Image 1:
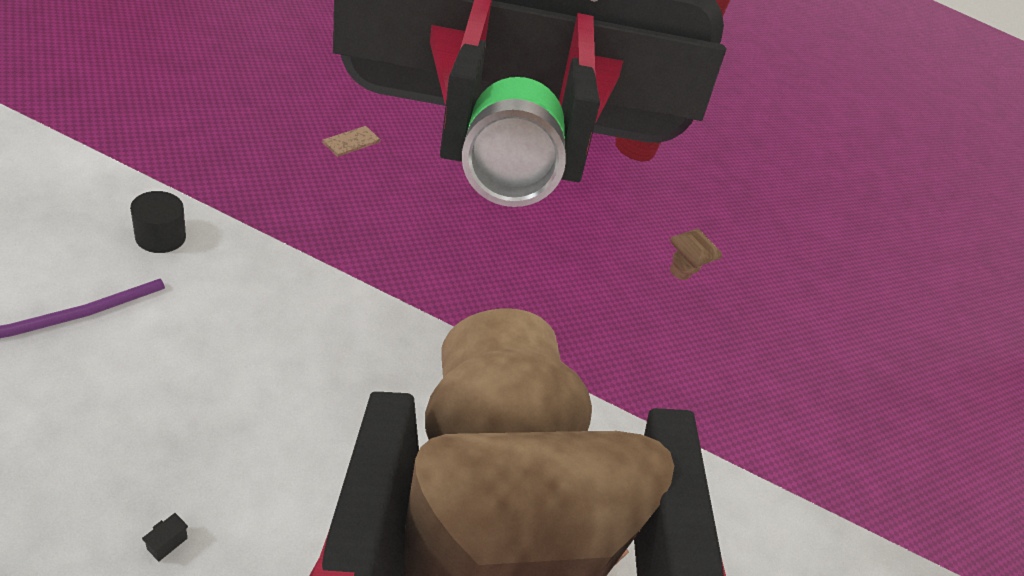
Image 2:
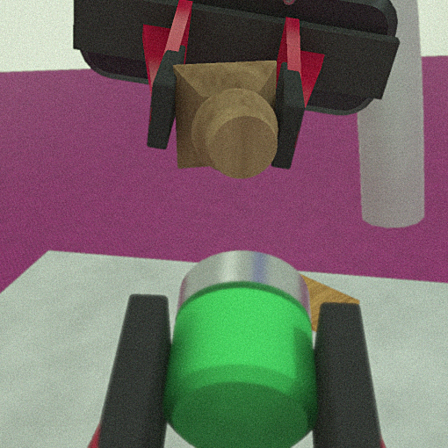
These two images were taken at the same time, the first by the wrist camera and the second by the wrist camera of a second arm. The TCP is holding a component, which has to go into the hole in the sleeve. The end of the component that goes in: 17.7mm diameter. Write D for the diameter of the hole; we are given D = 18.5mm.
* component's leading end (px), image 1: [498, 343]
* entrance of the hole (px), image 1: [513, 160]
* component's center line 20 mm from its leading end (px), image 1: [514, 461]
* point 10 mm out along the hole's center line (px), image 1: [511, 179]
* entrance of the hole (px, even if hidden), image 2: [243, 298]
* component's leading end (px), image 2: [244, 147]
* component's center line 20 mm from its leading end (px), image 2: [230, 124]
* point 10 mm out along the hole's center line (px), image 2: [245, 259]
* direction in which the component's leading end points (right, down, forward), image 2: [0.16, 0.41, -0.90]
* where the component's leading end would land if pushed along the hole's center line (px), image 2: [235, 320]
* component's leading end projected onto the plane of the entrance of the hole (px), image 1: [515, 184]

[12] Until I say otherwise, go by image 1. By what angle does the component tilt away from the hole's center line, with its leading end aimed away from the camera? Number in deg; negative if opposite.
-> -14

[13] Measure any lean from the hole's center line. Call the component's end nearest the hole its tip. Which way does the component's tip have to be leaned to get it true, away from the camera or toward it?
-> Away

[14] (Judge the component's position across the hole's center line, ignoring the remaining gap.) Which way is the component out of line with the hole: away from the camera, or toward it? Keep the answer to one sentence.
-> It is out of line away from the camera.

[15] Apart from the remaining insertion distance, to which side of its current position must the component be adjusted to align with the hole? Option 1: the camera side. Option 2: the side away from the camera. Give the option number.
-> 1

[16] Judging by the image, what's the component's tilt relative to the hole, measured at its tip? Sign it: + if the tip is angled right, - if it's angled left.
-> -11°

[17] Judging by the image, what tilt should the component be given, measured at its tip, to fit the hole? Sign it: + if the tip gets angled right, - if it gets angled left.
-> 11°

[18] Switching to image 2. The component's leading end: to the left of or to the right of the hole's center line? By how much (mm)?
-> 1 mm left
